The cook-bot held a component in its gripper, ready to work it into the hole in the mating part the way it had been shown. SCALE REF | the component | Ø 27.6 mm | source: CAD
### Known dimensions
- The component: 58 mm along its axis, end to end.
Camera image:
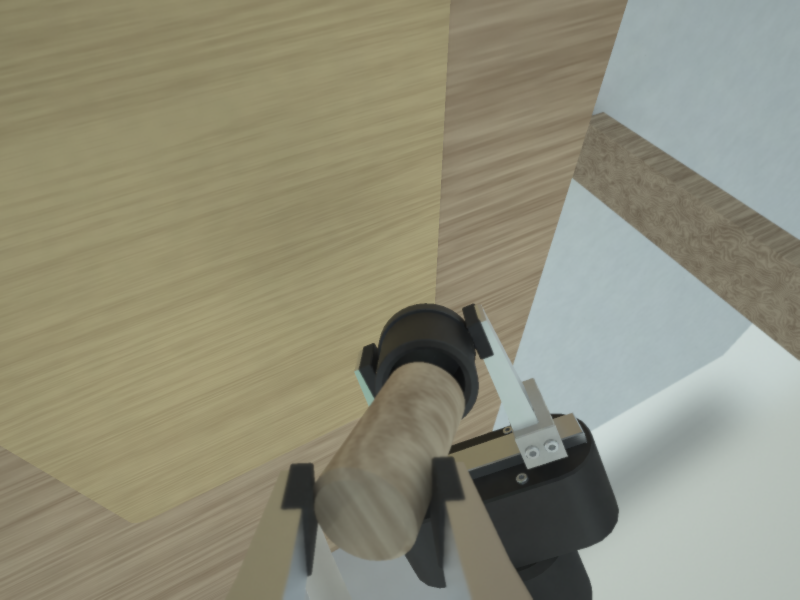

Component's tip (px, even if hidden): x=426, y=395
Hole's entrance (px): x=426, y=387
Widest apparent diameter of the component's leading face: 69 px
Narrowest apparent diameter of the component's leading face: 56 px
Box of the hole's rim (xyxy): [387, 351, 465, 420]
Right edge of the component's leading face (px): x=459, y=401
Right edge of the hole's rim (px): x=465, y=387
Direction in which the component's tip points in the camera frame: [0.32, -0.34, 0.88]
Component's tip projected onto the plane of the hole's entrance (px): x=426, y=381
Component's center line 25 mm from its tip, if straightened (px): x=426, y=439
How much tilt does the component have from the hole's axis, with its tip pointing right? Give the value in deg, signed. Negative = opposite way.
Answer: 16.1
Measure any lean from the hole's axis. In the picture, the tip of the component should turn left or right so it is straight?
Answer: left
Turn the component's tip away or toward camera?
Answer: away
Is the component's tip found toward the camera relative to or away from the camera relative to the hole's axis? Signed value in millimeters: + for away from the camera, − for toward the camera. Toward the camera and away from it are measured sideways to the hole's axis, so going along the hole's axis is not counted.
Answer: -2.3
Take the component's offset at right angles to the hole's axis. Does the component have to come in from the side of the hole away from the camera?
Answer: No
